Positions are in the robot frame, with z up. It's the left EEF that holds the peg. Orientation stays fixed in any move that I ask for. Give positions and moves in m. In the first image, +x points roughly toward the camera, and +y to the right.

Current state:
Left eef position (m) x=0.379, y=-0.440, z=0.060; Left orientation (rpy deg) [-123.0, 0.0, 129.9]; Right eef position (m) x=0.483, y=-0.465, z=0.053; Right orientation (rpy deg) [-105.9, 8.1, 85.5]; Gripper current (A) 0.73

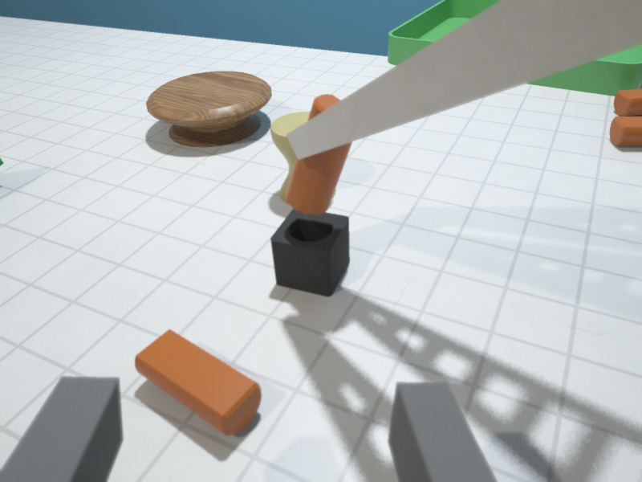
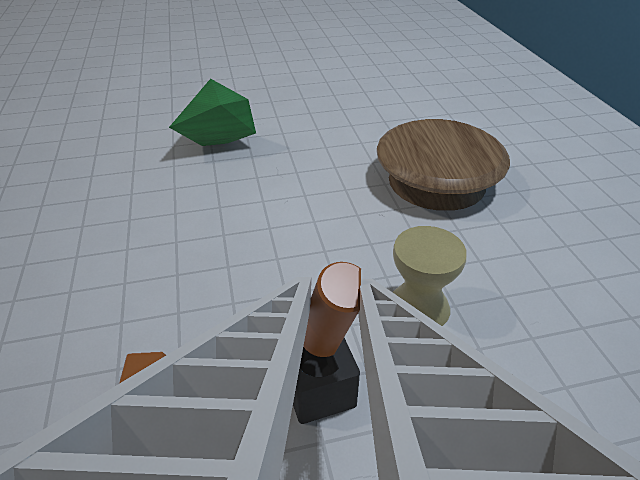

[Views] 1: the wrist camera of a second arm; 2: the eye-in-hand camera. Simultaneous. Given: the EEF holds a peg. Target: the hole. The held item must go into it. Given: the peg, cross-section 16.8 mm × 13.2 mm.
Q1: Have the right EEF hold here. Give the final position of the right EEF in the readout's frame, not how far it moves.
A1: x=0.483, y=-0.465, z=0.053
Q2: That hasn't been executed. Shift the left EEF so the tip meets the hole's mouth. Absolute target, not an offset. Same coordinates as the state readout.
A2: x=0.381, y=-0.439, z=0.050
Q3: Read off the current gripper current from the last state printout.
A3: 0.73 A
